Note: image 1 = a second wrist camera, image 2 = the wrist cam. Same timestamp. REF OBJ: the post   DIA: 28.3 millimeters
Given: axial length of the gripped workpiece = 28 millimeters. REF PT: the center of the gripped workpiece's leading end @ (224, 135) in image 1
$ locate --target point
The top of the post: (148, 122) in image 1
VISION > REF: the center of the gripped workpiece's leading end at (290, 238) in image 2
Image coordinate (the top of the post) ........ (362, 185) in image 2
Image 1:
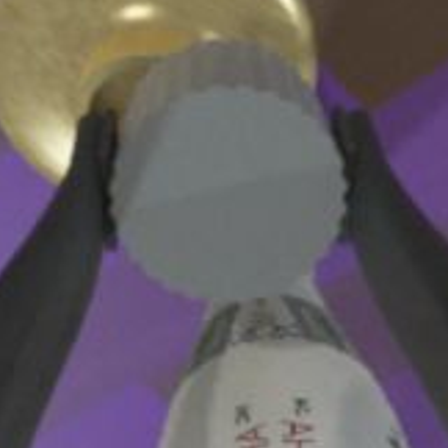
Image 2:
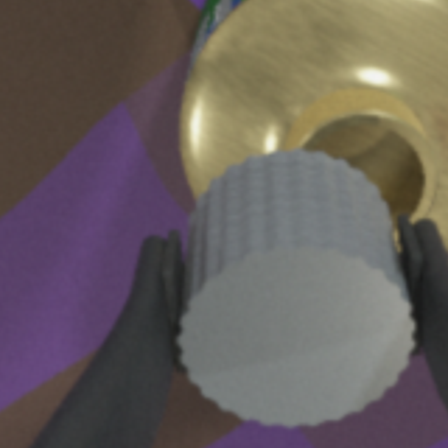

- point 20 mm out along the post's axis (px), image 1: (144, 175)
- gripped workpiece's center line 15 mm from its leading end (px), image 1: (226, 167)
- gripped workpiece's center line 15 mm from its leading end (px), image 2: (294, 291)
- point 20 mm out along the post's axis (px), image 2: (374, 233)
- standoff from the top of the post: 1.27 cm
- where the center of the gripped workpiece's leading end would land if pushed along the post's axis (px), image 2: (288, 207)
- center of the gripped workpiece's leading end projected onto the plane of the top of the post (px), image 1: (222, 104)
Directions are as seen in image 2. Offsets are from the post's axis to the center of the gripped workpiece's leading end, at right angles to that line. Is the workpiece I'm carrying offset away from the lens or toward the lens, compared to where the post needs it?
It's offset away from the lens.
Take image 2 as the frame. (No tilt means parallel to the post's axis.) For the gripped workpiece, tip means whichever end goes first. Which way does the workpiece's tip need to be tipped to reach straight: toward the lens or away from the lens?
Away from the lens, by 7°.
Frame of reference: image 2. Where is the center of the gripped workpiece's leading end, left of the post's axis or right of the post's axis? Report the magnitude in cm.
1.41 cm left
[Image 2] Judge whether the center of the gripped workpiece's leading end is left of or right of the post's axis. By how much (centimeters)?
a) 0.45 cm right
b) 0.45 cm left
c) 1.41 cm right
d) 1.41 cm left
d
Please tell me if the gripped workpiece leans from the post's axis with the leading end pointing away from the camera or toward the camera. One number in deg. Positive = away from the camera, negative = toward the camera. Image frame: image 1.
7
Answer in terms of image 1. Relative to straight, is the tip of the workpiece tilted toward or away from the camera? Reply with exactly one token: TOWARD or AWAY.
AWAY
